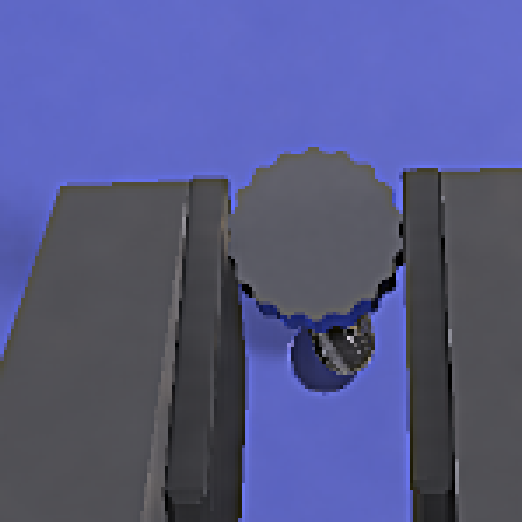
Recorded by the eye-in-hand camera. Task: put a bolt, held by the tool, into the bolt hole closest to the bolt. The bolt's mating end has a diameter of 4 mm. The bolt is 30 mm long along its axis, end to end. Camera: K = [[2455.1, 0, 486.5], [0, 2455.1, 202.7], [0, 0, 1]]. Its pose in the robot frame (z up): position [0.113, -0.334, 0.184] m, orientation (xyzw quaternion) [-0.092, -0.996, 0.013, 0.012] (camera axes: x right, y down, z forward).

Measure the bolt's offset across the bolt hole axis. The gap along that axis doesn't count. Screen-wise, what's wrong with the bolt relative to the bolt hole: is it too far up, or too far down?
It's too far up on the screen.

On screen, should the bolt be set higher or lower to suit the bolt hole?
lower

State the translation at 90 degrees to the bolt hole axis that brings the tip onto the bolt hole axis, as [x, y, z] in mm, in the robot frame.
[1.6, 0.5, 0.0]

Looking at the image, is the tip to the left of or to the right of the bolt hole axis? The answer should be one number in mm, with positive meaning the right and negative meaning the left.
1.4

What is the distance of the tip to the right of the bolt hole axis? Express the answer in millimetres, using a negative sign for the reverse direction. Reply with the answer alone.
1.4

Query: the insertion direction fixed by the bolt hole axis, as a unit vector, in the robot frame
[0.00, 0.00, -1.00]

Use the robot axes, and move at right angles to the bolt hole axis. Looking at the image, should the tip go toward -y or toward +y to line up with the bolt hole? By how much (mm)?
0.5 mm +y

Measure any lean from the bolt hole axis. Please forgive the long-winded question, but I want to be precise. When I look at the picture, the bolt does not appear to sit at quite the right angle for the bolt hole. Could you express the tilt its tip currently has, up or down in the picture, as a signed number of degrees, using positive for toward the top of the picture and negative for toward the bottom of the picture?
-14°

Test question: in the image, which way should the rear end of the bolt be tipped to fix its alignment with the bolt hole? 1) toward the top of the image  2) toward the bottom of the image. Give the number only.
2

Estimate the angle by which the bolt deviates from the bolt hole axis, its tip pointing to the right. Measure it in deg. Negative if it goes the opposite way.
1

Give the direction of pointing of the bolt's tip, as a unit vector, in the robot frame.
[0.02, 0.23, -0.97]

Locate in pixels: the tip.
(345, 345)

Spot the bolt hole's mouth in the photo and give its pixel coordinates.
(324, 356)

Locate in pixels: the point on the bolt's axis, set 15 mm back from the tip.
(331, 293)

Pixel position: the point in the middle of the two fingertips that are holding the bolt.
(322, 271)

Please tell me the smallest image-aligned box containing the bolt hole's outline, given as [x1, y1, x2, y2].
[287, 319, 361, 393]

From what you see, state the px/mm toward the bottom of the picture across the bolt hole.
15.2

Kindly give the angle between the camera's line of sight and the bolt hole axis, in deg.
3

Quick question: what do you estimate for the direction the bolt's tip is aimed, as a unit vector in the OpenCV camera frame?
[0.00, 0.26, 0.97]

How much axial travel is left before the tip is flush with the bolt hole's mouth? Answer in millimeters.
Can't tell exactly from nearly end-on: roughly 0 to 11 mm. A side view would help.

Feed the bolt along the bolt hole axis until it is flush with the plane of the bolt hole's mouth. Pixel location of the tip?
(346, 344)

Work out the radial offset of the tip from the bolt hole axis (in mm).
1.6
